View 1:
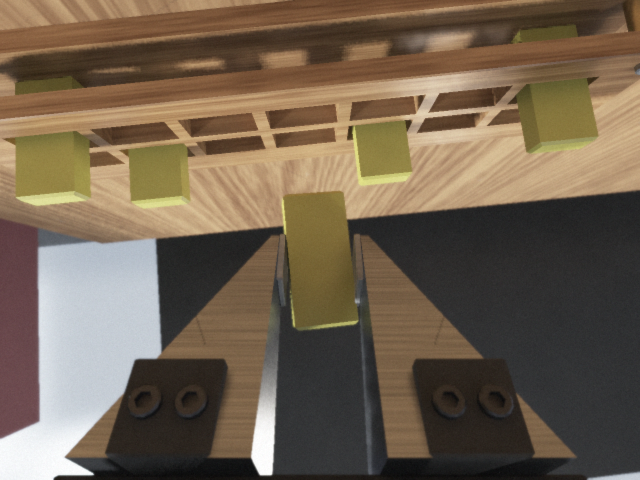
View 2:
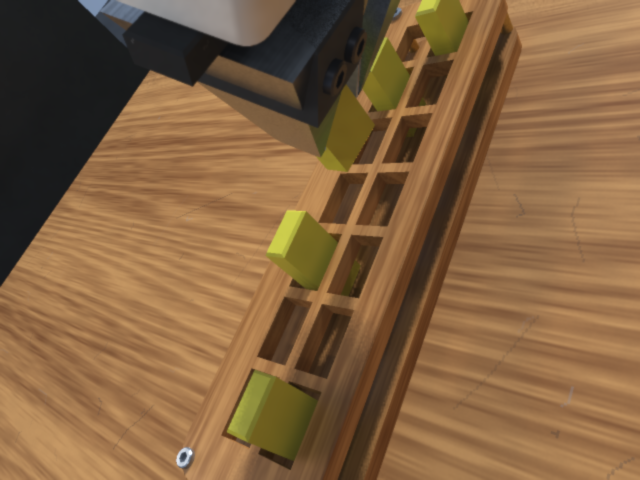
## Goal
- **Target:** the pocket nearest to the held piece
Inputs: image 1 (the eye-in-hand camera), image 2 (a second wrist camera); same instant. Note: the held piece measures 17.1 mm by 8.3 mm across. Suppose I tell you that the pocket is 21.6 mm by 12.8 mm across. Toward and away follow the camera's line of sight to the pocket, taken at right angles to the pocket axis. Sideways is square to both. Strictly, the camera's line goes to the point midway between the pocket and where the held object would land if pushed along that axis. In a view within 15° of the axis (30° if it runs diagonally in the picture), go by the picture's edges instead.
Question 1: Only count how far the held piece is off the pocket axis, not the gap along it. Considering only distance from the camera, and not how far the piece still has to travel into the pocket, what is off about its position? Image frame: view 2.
It is too close to the camera

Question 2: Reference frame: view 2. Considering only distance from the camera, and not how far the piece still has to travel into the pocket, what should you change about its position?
Move it farther from the camera

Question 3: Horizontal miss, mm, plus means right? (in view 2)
2.2 mm

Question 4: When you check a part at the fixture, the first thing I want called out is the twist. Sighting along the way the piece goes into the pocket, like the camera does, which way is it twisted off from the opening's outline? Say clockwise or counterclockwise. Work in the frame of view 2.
clockwise

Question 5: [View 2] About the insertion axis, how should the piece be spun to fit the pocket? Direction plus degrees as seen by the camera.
CCW 7.9°

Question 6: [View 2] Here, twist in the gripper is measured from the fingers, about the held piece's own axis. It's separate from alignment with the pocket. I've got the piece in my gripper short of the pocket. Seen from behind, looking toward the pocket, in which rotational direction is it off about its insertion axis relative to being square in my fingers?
Clockwise

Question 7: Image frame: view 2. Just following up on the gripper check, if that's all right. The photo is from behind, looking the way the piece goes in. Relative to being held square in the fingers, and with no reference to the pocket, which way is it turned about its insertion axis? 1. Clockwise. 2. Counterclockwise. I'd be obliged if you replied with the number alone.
1
